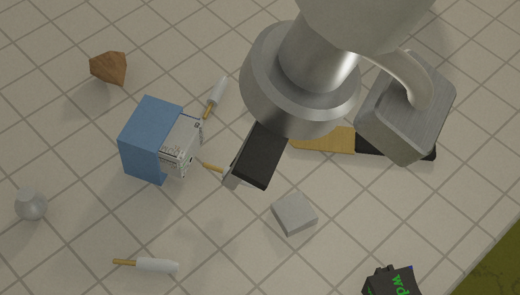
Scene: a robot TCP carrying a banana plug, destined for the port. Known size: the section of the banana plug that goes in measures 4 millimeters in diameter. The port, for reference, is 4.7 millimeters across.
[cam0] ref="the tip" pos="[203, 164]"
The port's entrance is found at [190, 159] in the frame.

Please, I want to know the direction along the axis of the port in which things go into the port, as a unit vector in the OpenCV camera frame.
[-0.93, -0.32, 0.17]
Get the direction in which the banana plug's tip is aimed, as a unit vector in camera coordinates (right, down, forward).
[-0.93, -0.32, 0.17]
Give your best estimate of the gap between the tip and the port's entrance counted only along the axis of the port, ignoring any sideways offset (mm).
10.5
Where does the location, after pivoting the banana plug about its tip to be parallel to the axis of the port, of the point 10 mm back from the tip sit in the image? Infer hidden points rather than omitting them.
[214, 168]
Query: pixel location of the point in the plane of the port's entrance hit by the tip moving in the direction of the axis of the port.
[190, 159]
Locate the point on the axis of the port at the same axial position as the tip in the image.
[203, 164]
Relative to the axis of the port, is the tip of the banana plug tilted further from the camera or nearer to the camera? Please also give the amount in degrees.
Can't tell exactly from this view: probably between 19.0° nearer and 19.0° further. I'd look again from closer, or from another side.
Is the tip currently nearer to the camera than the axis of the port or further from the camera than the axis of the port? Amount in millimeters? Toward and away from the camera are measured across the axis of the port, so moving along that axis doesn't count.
Can't tell exactly from this view: probably between 9.0 mm nearer and 4.0 mm further. A closer look or another angle would help.
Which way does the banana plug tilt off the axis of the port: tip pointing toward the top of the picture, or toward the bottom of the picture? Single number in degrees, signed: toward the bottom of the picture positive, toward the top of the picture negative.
0.0
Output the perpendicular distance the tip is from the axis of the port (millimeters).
0.0
